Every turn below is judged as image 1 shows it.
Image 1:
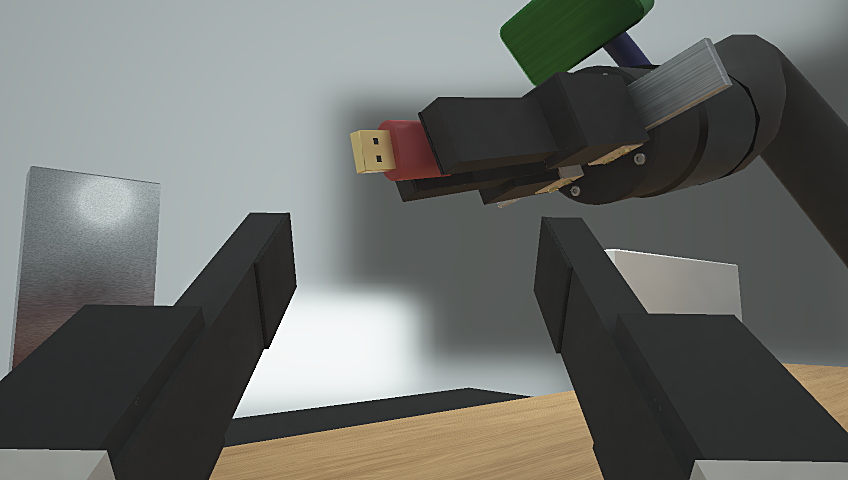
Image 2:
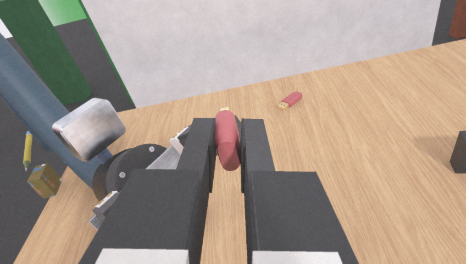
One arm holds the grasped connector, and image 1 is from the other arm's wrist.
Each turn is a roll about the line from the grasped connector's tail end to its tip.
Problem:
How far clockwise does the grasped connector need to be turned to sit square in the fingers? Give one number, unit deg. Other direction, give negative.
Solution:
-14

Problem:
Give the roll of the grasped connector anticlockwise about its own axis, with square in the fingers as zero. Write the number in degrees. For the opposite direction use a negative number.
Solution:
-14

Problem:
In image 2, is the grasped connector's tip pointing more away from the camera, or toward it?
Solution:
away

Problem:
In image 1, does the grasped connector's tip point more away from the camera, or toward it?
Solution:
toward
